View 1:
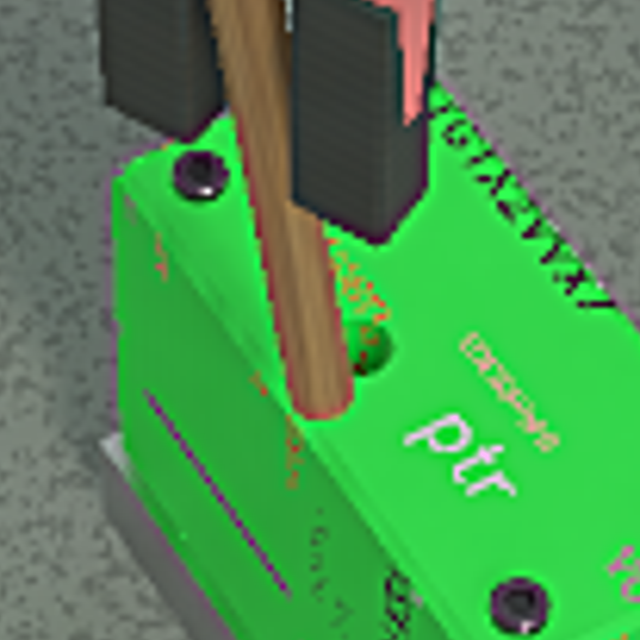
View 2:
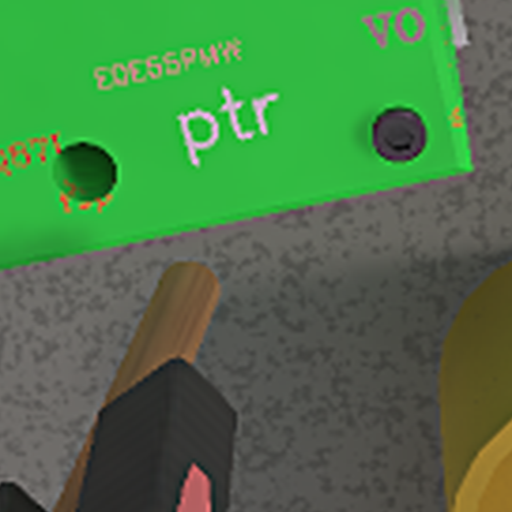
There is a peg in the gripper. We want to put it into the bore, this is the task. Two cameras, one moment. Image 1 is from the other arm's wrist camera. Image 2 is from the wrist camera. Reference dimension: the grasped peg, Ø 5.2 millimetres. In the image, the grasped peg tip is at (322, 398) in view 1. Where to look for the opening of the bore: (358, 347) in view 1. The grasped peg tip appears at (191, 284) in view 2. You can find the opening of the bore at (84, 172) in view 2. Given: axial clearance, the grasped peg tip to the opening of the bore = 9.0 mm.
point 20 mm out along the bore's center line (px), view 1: (368, 190)
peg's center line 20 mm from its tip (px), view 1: (288, 218)
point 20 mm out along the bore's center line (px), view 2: (46, 268)
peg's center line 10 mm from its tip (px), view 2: (162, 350)
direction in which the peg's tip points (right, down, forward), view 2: [0.14, -0.49, 0.86]
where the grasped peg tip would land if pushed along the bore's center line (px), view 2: (200, 241)
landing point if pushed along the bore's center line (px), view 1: (319, 464)
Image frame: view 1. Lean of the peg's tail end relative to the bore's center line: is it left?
yes
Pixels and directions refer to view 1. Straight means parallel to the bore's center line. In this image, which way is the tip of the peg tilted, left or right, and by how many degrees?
Right, 9.0 degrees
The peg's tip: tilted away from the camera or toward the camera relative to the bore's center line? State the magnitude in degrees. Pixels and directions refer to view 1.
toward, 5.1 deg
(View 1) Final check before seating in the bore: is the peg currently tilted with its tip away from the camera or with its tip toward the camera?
It is tilted with its tip 5.1° toward the camera.
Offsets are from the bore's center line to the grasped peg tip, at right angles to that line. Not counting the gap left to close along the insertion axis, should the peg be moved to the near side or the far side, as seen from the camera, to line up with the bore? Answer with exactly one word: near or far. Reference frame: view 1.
far
